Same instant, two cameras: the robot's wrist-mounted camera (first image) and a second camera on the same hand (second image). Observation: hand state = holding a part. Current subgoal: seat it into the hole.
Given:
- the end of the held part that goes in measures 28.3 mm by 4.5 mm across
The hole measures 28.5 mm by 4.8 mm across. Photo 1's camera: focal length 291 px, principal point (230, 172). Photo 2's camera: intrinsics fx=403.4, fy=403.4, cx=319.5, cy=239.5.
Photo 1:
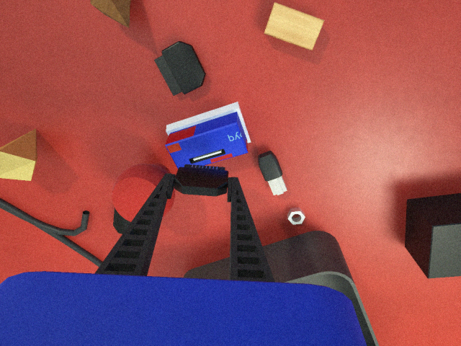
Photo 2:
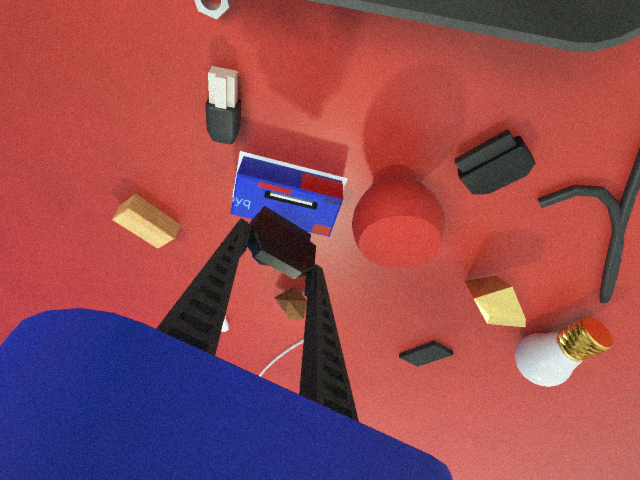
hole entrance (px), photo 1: (207, 156)
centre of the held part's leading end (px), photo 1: (204, 168)
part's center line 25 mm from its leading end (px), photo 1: (200, 187)
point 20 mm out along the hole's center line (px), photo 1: (204, 171)
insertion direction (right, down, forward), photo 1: [0.02, -0.57, 0.82]
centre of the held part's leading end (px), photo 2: (286, 222)
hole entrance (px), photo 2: (291, 200)
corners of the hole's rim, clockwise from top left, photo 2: (265, 190), (318, 202), (316, 210), (263, 197)
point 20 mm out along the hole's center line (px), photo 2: (288, 222)
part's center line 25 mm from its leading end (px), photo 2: (279, 258)
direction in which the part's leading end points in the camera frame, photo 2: [0.05, -0.68, 0.73]
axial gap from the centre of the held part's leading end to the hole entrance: 18.6 mm
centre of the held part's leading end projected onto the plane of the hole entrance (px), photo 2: (289, 202)
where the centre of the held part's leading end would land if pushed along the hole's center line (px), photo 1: (207, 154)

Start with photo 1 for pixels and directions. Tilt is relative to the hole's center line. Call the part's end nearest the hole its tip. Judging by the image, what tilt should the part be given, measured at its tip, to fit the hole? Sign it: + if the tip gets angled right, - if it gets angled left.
-1.7°

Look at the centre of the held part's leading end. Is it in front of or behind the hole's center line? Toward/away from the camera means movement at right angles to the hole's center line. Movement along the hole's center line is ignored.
in front

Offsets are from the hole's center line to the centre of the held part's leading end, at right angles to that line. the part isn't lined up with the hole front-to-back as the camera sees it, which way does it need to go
back, away from the camera

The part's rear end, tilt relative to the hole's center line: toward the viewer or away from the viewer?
toward

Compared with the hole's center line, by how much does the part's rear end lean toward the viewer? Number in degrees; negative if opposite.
4.2

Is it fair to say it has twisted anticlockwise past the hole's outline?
No
